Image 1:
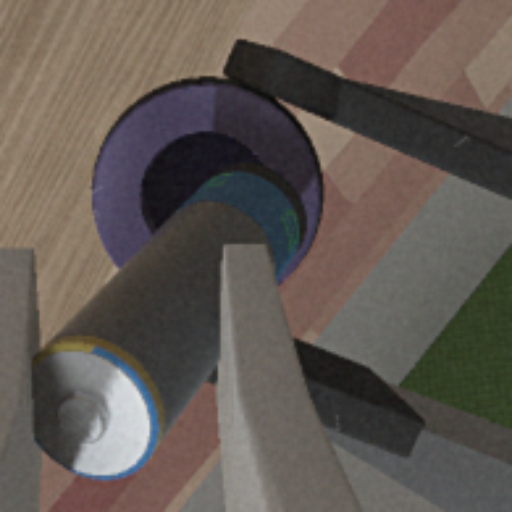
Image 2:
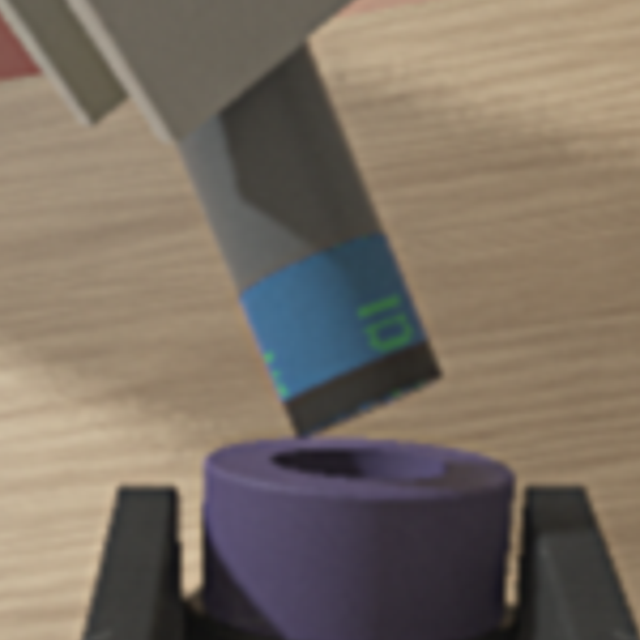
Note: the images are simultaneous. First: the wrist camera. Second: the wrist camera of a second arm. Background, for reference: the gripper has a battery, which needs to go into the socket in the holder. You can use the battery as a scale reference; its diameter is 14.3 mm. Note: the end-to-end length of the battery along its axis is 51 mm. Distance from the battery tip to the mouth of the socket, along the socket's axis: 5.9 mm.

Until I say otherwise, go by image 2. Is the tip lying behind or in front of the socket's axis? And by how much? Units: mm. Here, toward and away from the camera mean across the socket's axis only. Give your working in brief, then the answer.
Tip at [371, 410], socket at [359, 462]
Gap along the axis ≈ 5.9 mm
Pushed straight in, it lands at [367, 475]
Its miss has a component of 12.3 px toward the viewer
Scale that way ≈ 1.96 px/mm
Offset = 12.3 / 1.96 = 6.3 mm
Answer: 6.3 mm in front

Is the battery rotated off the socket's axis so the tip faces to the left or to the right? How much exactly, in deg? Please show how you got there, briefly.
Tip at [371, 410]
20 mm back along its center line: [284, 199]
If it were straight, that would be at [384, 176]
The difference has a component of 99.4 px to the left
At about 11.52 px/mm, that's 99.4 / 11.52 = 8.6 mm
Its tail end leans asin(8.6 / 20) = 25° that way, so its tip points to the right
Answer: 25° right

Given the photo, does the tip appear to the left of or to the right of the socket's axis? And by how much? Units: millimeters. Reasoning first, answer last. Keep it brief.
Tip at [371, 410], socket at [359, 462]
Gap along the axis ≈ 5.9 mm
Pushed straight in, it lands at [367, 475]
Its miss has a component of 9.1 px to the right
Scale that way ≈ 10.82 px/mm
Offset = 9.1 / 10.82 = 0.8 mm
Answer: 0.8 mm right

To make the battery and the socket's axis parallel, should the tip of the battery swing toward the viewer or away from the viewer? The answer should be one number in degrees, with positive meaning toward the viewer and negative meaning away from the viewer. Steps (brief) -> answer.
If it were straight, the battery would be seen about 82° from end-on
It's seen about 91° from end-on
Its tail end leans 91 - 82 = 9° away from the viewer, so its tip points toward the viewer
Answer: -9
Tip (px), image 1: [252, 215]
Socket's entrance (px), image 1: [205, 197]
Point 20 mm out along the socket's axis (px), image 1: [203, 204]
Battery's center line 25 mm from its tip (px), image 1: [181, 300]
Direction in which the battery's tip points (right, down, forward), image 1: [0.38, -0.30, 0.88]
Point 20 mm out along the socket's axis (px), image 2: [371, 244]
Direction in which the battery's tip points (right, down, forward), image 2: [0.39, 0.92, 0.10]
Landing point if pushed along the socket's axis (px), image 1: [252, 212]
